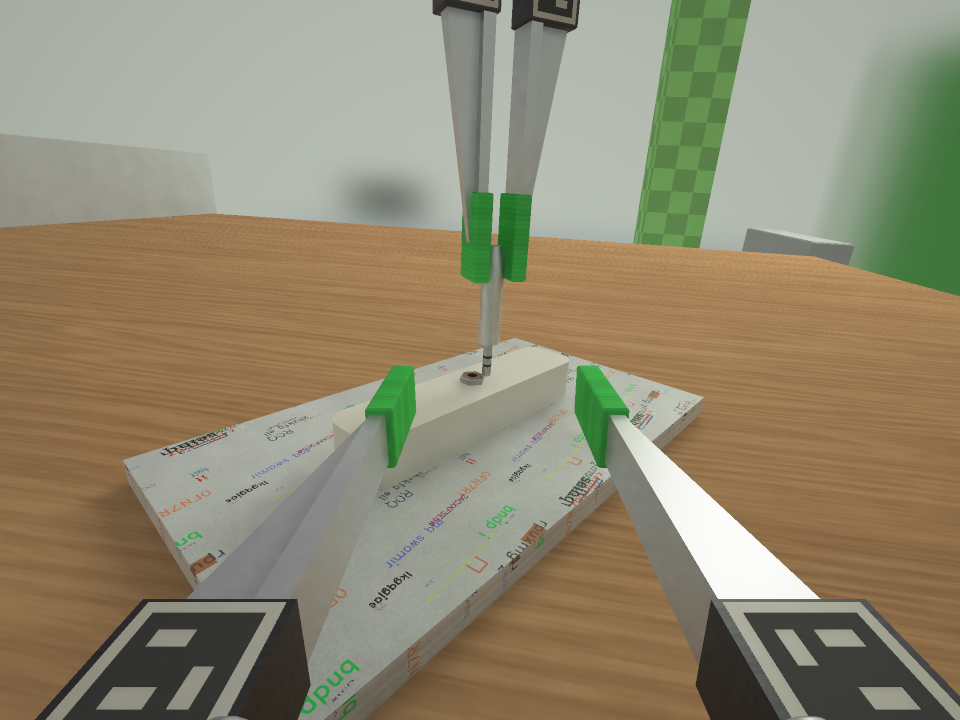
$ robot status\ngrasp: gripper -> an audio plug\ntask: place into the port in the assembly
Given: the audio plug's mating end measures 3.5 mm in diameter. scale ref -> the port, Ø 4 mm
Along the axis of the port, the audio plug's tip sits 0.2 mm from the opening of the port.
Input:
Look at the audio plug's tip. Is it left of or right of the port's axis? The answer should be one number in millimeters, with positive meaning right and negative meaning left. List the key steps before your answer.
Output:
Tip at (486, 375), port at (472, 375)
Gap along the axis ≈ 0.2 mm
Pushed straight in, it lands at (486, 375)
Its miss has a component of 13.7 px right
Scale that way ≈ 2.51 px/mm
Offset = 13.7 / 2.51 = 5.5 mm
So: 5.5

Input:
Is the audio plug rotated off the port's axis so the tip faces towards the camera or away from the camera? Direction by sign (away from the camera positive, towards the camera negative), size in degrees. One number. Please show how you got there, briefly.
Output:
If it were straight, the audio plug would be seen about 67° from end-on
It's seen about 68° from end-on
Its back end leans 68 - 67 = 1° away from the camera, so its tip points towards the camera
So: -1

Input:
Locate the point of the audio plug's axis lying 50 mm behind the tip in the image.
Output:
(494, 247)

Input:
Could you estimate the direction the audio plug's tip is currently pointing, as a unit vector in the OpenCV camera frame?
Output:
[-0.06, 0.93, 0.35]

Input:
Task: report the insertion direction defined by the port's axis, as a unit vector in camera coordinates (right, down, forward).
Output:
[-0.05, 0.93, 0.35]

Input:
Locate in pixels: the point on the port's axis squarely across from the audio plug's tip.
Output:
(472, 374)

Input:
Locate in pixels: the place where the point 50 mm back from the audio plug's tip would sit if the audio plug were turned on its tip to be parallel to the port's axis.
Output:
(493, 247)
